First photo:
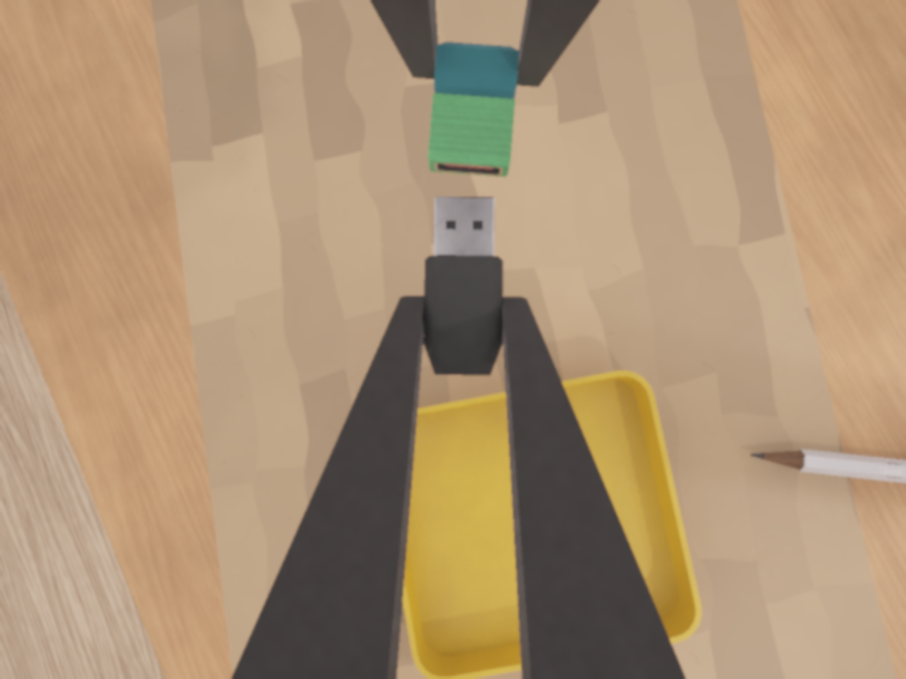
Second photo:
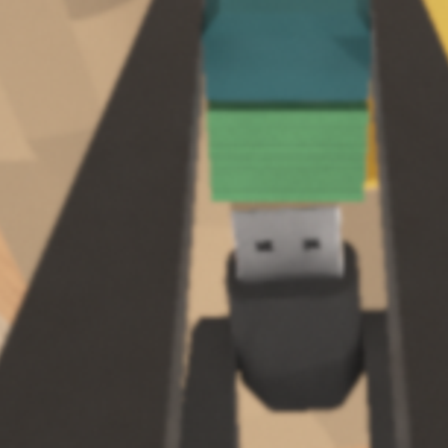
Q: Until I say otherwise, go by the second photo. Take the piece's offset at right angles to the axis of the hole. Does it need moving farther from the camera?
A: No.

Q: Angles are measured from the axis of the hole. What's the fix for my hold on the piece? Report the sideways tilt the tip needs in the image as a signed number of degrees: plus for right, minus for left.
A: 4°
